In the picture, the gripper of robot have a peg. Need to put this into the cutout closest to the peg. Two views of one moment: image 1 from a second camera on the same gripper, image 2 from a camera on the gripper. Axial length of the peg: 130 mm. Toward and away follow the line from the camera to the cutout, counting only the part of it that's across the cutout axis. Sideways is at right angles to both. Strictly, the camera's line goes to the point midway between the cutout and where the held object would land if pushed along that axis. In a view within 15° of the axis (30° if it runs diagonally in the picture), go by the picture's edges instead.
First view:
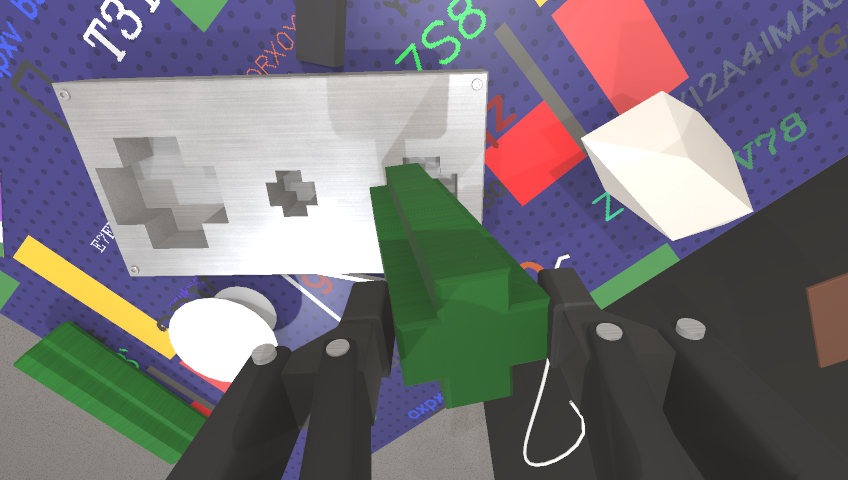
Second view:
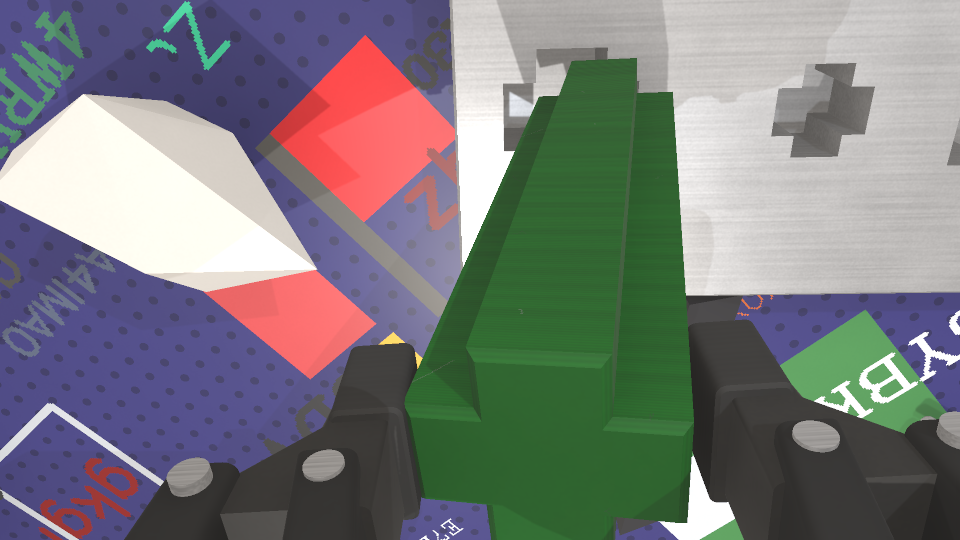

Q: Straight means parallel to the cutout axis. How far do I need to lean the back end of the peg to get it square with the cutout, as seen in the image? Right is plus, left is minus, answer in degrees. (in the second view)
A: 12°
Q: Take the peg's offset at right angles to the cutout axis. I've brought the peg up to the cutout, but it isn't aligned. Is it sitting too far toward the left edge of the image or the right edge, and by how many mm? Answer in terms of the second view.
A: The right edge, 8.1 mm
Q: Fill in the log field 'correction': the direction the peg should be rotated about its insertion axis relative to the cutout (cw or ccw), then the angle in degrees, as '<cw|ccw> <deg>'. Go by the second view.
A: cw 4
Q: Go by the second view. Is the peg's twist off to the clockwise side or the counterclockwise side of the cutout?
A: counterclockwise
